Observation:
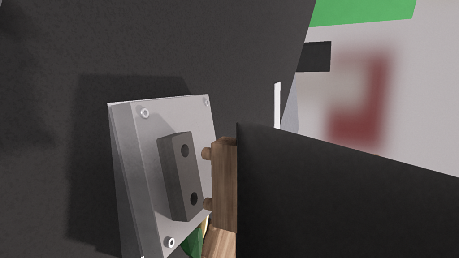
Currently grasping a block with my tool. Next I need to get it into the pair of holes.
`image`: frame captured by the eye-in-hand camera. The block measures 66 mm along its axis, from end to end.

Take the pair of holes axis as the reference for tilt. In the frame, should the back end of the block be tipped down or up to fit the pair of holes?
up

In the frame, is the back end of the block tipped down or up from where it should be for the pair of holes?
down

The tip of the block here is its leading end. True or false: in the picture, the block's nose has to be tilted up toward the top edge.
False

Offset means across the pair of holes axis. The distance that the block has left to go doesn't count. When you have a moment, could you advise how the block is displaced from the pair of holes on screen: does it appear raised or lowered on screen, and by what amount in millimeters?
Lowered, 1.7 mm

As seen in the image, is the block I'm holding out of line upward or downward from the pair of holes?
downward

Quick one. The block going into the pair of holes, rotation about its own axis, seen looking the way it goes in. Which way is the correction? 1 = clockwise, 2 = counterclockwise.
1

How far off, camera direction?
4.3 mm too close to the camera.

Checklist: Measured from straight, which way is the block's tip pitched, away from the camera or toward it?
The tip is pitched 3.9° toward the camera.
